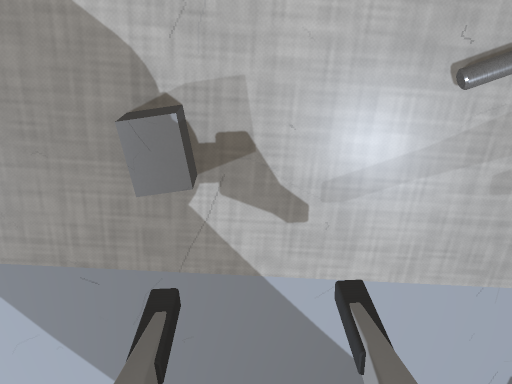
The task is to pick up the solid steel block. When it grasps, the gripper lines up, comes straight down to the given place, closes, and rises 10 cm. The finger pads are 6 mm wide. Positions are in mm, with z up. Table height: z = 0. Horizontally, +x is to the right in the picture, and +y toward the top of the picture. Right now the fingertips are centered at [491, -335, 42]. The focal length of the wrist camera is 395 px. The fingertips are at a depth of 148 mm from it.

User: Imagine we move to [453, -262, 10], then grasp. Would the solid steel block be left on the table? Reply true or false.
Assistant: true

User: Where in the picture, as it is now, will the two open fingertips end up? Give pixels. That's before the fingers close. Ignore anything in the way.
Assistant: [77, 84] and [233, 77]

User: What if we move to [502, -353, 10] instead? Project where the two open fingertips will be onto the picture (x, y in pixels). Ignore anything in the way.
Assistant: [218, 282] and [342, 277]

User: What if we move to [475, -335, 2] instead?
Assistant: [160, 243] and [284, 237]

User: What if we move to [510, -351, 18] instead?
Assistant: [235, 289] and [365, 283]

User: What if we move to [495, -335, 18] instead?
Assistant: [199, 261] and [333, 255]

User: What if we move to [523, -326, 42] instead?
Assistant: [267, 274] and [425, 267]
